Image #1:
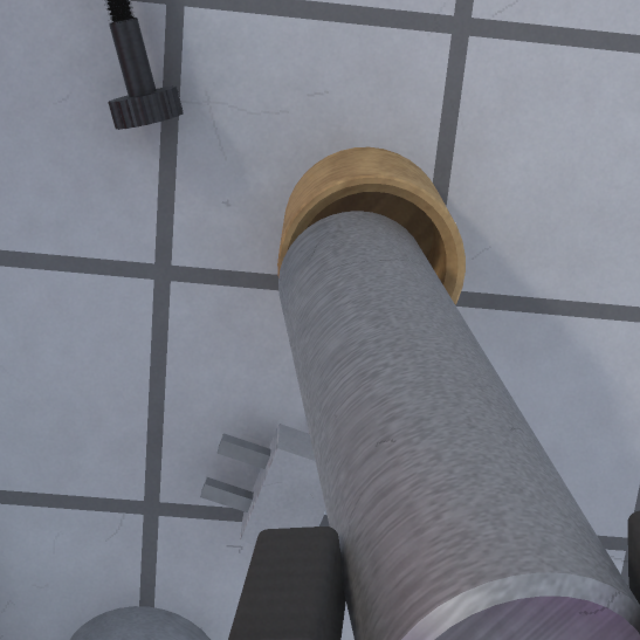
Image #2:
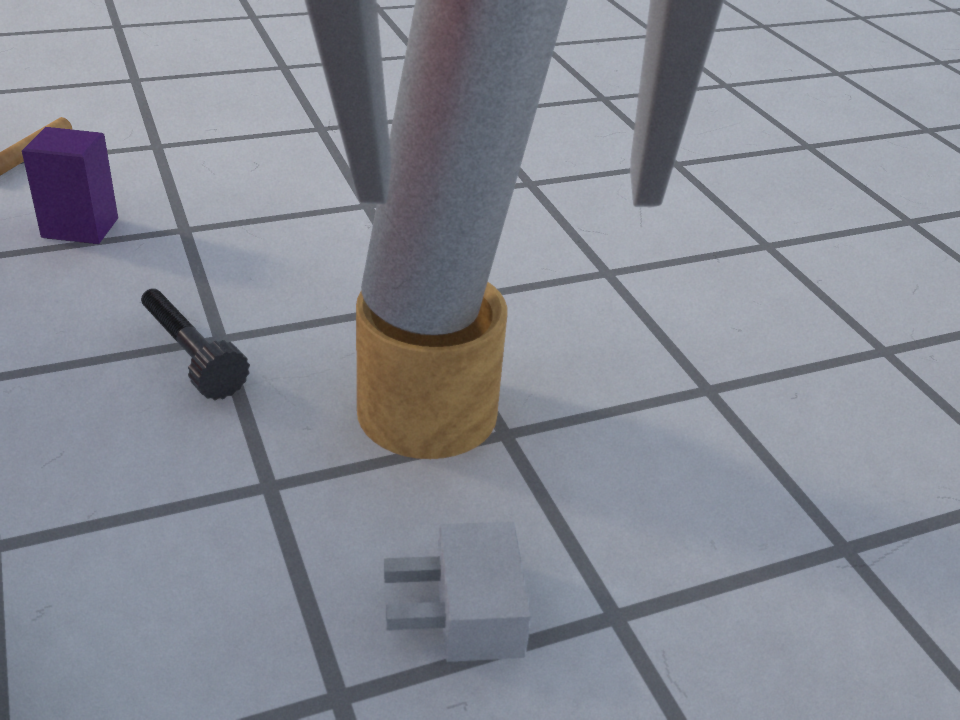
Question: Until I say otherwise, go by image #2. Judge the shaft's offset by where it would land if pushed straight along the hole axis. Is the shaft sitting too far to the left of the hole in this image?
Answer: Yes
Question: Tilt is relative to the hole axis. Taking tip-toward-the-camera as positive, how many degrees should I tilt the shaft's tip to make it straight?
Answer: 2 degrees
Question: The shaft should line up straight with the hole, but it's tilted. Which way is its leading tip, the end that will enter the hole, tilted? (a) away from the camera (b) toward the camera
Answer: a
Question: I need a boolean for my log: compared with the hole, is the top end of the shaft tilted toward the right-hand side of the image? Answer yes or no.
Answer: yes
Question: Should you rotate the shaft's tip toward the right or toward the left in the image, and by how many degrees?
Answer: Toward the right, 9°
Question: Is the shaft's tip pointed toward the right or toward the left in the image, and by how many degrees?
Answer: Toward the left, 9°
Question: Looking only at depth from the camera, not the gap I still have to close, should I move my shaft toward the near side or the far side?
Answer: Toward the far side.
